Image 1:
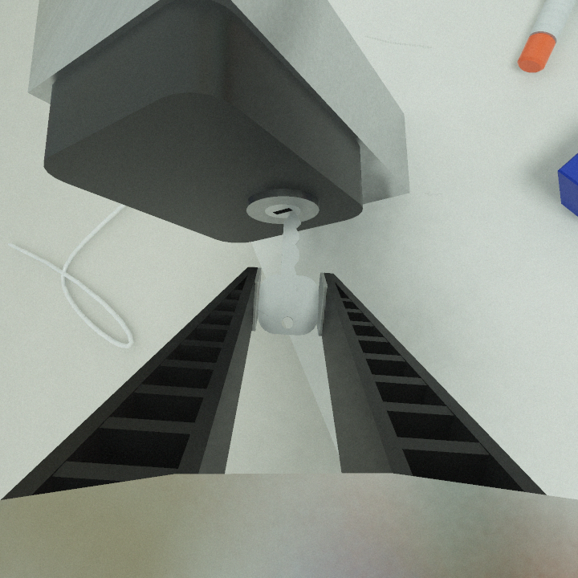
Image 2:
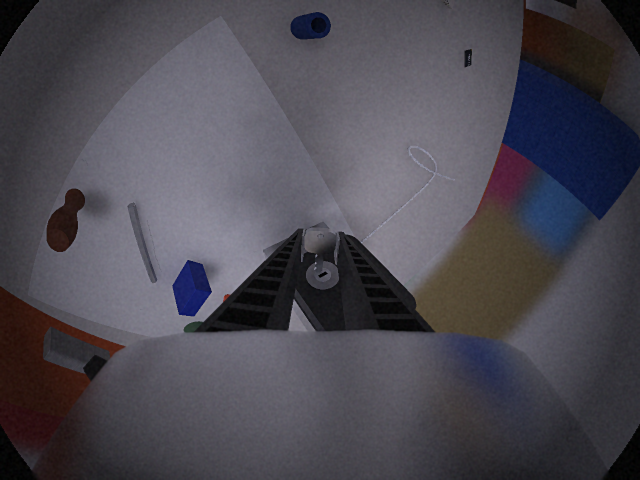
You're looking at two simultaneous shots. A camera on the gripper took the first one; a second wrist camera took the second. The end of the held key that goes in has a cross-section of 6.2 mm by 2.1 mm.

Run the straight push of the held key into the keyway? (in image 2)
No. Swing the held key's tail end 4 degrees left and 4 degrees towards the camera, pivoting on its tip. Roll it 36 degrees counterclockwise, as seen from its tail end. Shift the held key 3.5 mm right and 2.7 mm towards the camera. Then guide it straight in.

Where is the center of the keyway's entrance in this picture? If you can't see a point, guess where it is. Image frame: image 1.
(282, 211)

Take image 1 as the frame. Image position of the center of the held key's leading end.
(293, 214)

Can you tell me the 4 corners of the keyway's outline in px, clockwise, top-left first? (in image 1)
(272, 212), (288, 207), (293, 210), (276, 214)

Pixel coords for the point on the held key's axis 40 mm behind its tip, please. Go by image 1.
(287, 330)

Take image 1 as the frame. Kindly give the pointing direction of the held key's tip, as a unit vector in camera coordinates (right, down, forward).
[0.05, -0.99, 0.14]

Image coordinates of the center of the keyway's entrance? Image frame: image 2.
(322, 274)

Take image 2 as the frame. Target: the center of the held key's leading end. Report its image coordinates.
(318, 271)

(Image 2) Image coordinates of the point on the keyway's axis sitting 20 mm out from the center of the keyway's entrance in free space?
(322, 258)

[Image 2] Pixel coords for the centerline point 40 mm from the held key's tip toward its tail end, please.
(321, 231)

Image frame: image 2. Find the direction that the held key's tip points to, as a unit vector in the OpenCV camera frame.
[-0.05, 0.71, 0.70]

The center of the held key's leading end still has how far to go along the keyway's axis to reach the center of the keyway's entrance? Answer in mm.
0.3 mm

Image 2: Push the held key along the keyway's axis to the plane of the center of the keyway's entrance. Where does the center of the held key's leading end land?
(318, 271)

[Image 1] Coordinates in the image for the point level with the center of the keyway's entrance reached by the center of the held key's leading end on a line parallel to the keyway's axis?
(293, 214)
